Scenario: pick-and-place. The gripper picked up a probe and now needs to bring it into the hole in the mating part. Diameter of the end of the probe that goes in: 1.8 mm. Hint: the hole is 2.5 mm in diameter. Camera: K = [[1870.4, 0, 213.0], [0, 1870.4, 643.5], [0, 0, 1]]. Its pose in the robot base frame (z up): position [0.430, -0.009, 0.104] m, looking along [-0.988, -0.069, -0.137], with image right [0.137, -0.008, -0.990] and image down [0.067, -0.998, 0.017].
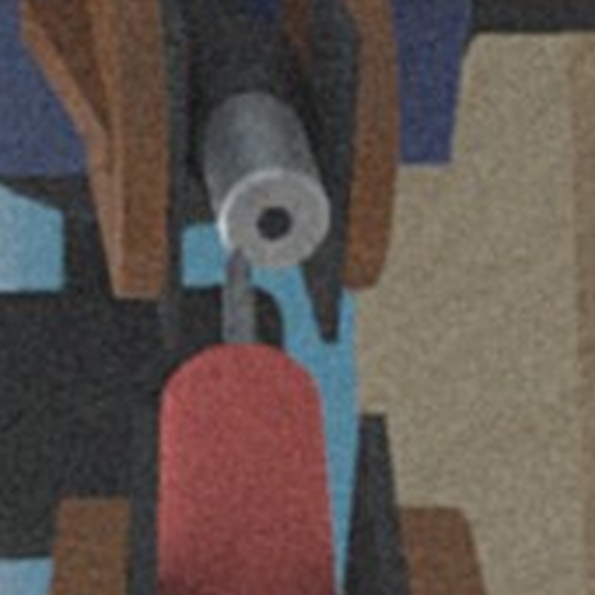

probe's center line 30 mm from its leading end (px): [246, 542]
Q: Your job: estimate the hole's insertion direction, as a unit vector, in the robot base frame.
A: [-0.81, 0.58, -0.01]
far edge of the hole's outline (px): [279, 240]
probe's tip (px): [237, 247]
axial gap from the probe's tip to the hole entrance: 2.1 mm
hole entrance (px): [275, 223]
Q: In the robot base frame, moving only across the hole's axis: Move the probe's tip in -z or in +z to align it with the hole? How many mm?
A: -z, 2.7 mm
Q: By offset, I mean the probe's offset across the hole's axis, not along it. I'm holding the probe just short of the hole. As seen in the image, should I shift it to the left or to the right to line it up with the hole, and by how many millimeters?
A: To the right, 2.8 mm
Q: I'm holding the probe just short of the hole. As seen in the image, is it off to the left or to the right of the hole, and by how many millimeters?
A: To the left, 2.8 mm
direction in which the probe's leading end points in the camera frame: [-0.01, -0.67, 0.74]
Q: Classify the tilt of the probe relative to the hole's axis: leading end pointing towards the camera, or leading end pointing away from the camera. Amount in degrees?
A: towards, 1°
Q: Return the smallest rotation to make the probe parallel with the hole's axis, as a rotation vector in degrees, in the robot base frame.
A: [3, 5, 3]
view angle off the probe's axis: 30°
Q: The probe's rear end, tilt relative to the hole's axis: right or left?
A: left
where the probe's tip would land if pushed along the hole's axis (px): [233, 232]
